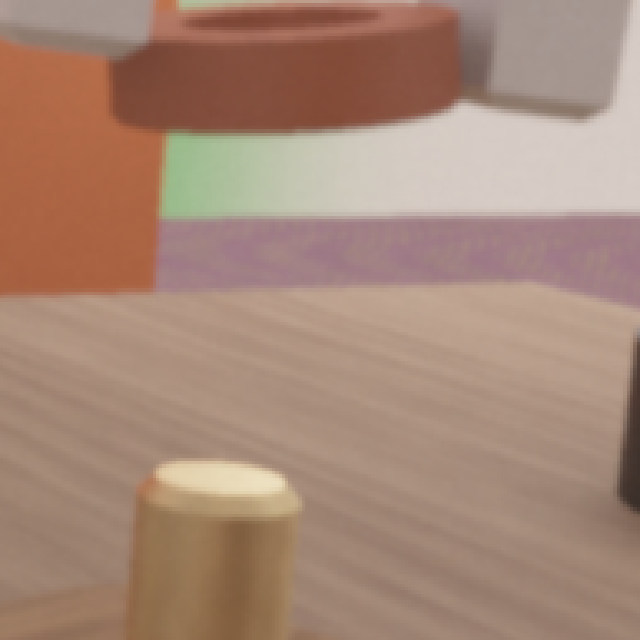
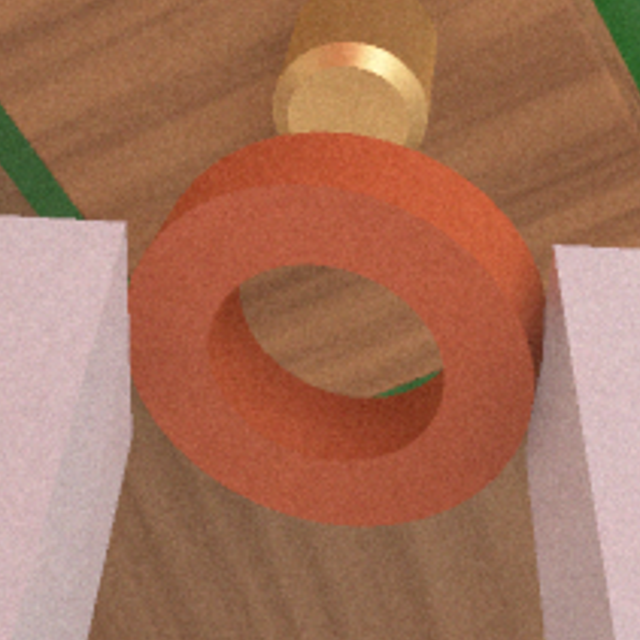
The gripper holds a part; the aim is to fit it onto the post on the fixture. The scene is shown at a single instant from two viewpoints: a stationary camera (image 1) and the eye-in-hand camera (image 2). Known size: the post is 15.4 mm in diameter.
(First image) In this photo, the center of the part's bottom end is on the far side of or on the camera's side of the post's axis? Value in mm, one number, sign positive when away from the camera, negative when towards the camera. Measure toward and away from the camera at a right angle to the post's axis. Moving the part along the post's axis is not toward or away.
2.8
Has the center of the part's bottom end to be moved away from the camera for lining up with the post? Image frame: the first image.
no
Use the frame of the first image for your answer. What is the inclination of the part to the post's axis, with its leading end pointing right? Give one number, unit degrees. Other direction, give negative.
7
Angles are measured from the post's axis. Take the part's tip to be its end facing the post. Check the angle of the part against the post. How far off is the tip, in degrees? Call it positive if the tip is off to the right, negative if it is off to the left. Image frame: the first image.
+7°
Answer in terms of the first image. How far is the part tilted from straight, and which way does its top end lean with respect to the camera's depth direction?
3 degrees, top end toward the camera
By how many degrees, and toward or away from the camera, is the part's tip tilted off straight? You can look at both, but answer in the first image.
3 degrees, away from the camera.
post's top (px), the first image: (220, 477)
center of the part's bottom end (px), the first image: (284, 109)
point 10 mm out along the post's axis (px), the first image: (229, 372)
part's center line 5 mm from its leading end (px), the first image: (282, 53)
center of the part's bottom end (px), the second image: (350, 305)
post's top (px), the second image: (348, 120)
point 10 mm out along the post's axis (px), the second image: (337, 171)
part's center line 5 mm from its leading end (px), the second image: (335, 342)
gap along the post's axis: 34.1 mm
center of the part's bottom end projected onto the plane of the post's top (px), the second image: (385, 107)
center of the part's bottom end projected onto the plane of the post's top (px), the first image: (250, 473)
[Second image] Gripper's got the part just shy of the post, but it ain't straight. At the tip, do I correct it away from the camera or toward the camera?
Away
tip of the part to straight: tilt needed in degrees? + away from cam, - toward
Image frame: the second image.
+2°
